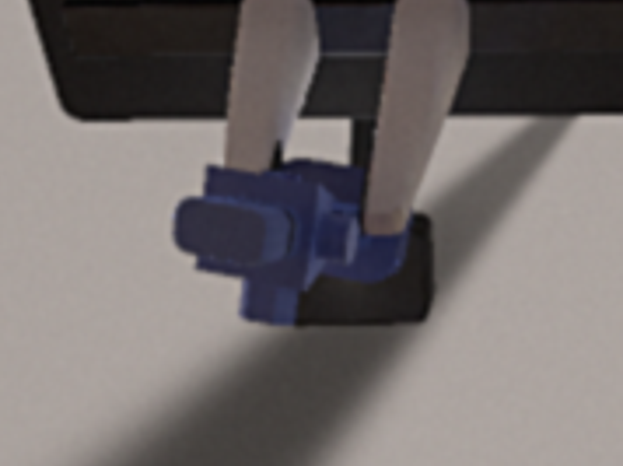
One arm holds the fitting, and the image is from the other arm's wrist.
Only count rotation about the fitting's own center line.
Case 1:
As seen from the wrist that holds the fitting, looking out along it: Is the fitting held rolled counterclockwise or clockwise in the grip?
counterclockwise
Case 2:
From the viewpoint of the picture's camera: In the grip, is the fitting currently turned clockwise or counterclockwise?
clockwise
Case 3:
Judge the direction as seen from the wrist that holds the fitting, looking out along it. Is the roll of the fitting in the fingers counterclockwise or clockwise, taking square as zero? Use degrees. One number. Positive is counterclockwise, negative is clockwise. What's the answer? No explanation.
11
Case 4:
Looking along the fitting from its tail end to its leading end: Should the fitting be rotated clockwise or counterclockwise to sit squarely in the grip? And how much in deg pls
clockwise, 11 deg
